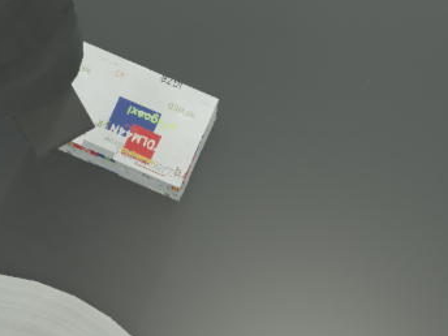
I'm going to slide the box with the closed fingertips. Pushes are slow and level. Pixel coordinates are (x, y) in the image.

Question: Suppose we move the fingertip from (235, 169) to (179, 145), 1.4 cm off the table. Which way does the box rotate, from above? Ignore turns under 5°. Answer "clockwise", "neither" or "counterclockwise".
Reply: neither
